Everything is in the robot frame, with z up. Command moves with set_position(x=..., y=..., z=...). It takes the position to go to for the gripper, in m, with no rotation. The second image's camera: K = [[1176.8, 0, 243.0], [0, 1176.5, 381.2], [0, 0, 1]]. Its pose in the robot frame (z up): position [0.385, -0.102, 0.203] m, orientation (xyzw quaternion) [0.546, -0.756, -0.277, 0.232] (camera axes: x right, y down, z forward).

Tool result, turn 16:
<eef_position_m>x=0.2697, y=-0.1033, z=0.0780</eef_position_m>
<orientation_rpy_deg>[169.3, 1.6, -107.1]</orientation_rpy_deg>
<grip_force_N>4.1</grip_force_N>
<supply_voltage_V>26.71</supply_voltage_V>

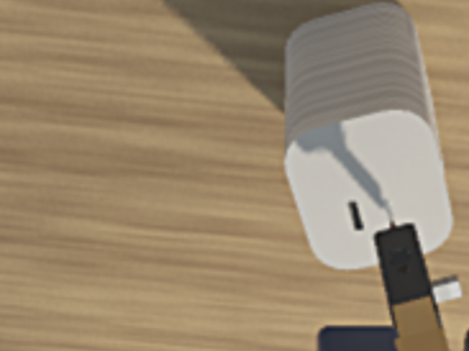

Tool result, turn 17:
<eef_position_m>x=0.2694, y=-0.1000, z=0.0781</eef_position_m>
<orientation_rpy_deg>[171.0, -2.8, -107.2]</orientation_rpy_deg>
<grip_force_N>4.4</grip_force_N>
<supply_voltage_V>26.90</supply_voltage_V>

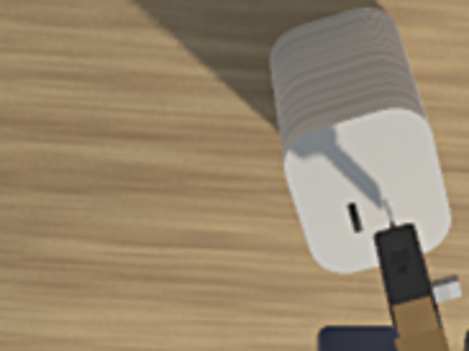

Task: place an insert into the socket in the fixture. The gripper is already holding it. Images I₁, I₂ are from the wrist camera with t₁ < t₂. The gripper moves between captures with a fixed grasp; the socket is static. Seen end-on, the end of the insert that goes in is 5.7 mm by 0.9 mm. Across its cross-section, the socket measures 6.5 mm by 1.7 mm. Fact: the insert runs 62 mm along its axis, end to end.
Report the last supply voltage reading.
26.90 V
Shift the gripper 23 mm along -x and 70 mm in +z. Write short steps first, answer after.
Now at x=0.2694, y=-0.1000, z=0.0781
Move by x=-0.0230, y=0.0000, z=0.0700
x: 0.2694 - 0.0230 = 0.2464
y: -0.1000 + 0.0000 = -0.1000
z: 0.0781 + 0.0700 = 0.1481
Final answer: set_position(x=0.2464, y=-0.1000, z=0.1481)
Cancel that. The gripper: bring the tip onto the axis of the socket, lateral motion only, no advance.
set_position(x=0.2688, y=-0.0941, z=0.0781)
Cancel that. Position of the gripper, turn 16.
x=0.2697, y=-0.1033, z=0.0780
